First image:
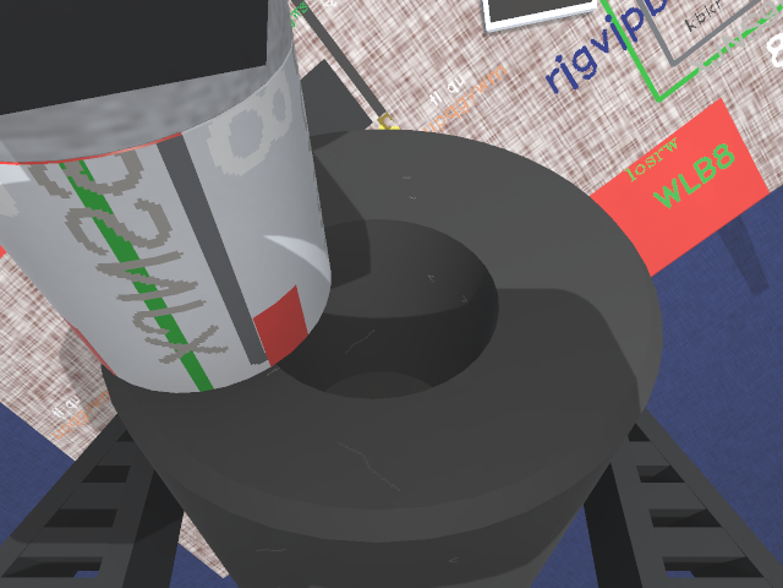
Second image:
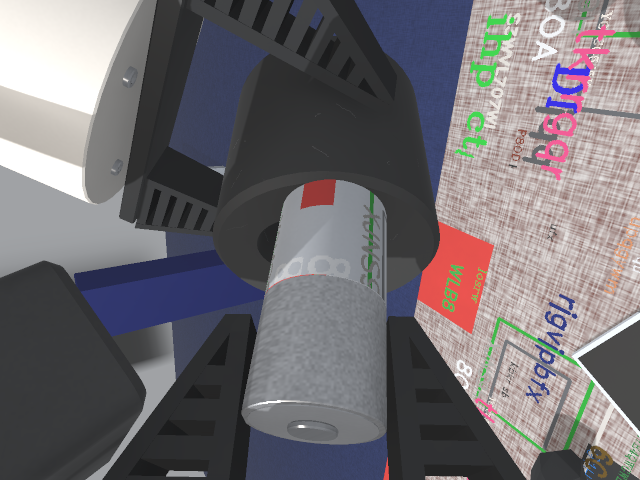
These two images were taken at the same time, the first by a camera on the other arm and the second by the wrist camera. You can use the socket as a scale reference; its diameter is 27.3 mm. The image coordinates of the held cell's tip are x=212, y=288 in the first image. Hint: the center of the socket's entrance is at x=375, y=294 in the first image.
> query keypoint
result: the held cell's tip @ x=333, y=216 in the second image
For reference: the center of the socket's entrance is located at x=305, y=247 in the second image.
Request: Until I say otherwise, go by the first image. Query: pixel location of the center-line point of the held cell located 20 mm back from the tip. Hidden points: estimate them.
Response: x=141, y=127
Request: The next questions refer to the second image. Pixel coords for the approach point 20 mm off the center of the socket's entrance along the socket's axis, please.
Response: x=302, y=312
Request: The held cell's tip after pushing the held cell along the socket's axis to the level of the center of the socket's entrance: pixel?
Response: x=333, y=212
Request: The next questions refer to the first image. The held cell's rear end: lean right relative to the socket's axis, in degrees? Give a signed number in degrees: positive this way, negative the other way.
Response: -2
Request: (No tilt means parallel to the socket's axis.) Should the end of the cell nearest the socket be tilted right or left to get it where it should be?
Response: left
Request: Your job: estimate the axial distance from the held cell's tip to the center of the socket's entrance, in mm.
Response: 1.2 mm
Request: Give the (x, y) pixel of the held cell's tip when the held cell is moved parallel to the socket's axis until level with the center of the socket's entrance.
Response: x=215, y=296
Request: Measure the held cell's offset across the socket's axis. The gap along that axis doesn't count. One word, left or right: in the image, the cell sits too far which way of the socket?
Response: left
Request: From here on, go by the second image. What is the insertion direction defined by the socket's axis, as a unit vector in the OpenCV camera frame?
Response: [0.02, -0.82, 0.57]
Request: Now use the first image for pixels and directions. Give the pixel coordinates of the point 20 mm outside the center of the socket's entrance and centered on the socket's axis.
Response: x=370, y=127
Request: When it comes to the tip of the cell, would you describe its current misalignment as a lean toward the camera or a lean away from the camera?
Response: Away
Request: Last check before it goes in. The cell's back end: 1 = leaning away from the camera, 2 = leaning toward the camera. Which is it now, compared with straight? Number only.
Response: 2
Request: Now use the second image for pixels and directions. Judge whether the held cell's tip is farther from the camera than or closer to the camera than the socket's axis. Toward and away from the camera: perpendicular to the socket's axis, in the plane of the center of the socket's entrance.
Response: Closer
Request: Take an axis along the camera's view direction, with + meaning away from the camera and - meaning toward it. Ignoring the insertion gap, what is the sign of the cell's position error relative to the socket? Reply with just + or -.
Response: -
